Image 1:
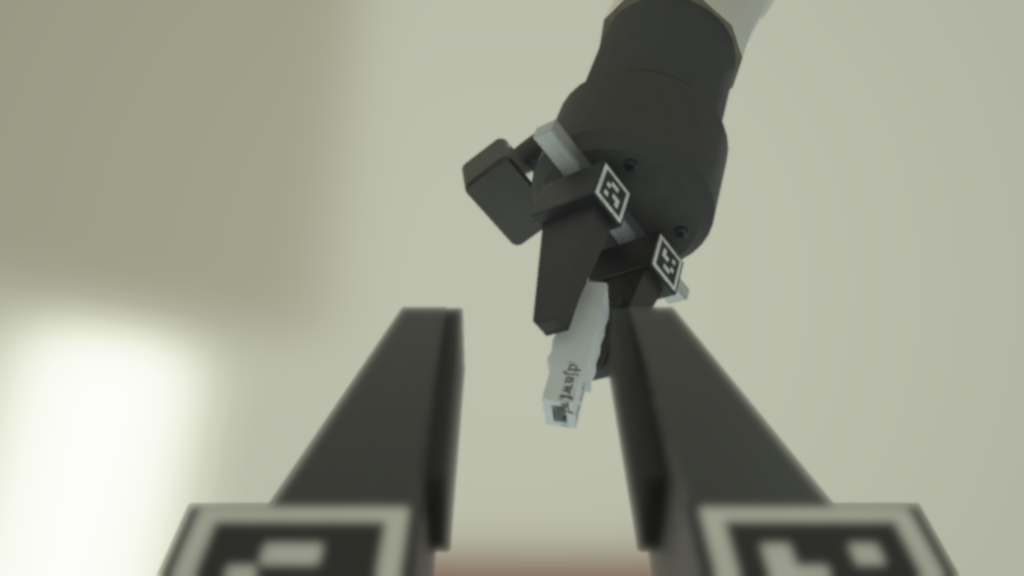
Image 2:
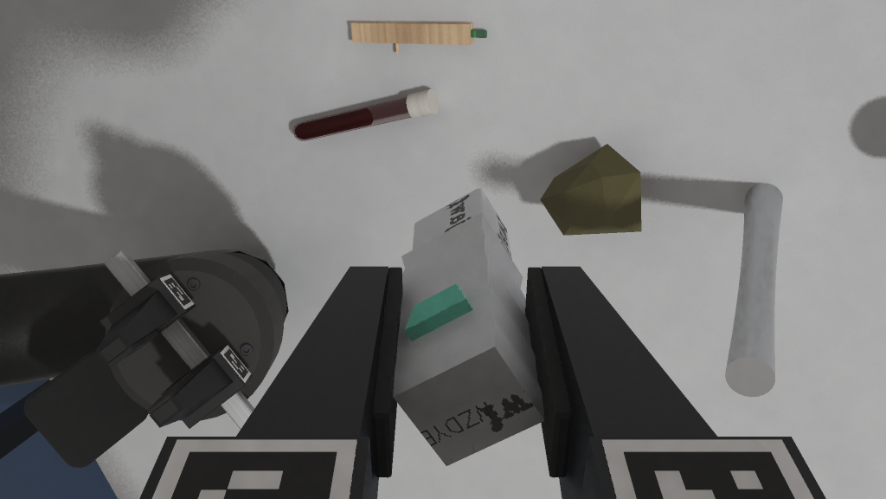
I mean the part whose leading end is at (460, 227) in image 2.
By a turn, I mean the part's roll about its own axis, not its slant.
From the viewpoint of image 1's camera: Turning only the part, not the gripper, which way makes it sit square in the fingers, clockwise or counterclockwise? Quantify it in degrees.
31° counterclockwise
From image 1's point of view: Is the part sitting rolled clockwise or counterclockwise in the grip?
Clockwise
